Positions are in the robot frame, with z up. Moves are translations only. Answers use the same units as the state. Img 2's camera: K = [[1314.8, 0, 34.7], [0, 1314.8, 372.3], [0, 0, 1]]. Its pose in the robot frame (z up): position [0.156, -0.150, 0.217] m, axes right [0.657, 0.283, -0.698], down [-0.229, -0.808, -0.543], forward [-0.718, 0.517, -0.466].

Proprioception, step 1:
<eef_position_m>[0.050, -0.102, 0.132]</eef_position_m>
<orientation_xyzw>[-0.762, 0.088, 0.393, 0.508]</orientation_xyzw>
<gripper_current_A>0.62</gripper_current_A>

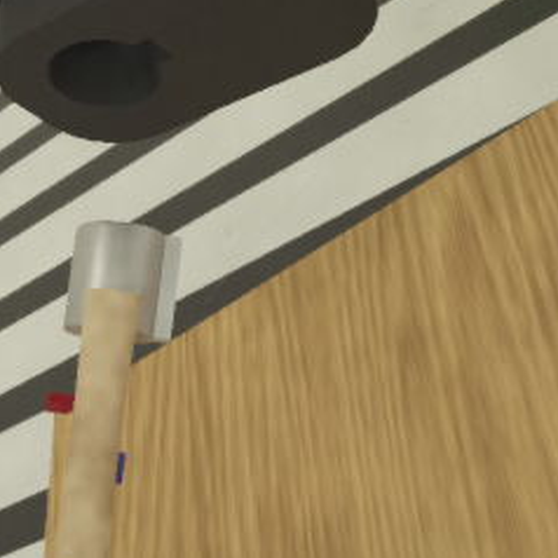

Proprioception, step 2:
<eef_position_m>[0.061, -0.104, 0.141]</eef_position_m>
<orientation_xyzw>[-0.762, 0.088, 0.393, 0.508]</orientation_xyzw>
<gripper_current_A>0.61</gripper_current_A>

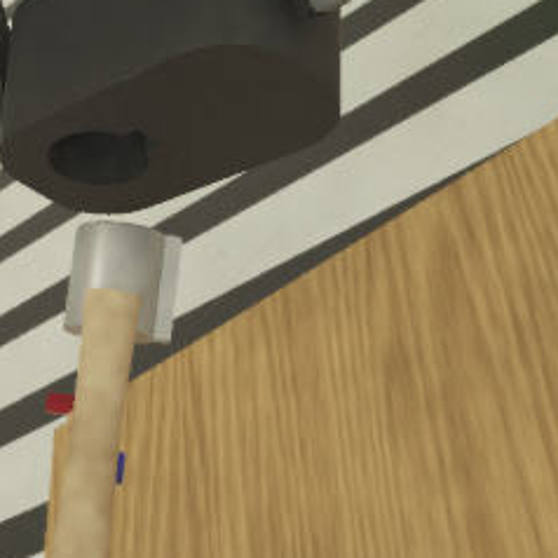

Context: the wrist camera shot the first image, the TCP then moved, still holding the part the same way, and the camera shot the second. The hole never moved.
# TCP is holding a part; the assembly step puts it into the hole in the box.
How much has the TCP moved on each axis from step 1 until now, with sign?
[0.011, -0.002, 0.009]

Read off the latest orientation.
[-0.762, 0.088, 0.393, 0.508]

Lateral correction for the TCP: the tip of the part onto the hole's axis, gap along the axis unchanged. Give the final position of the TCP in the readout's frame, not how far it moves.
[0.061, -0.105, 0.145]
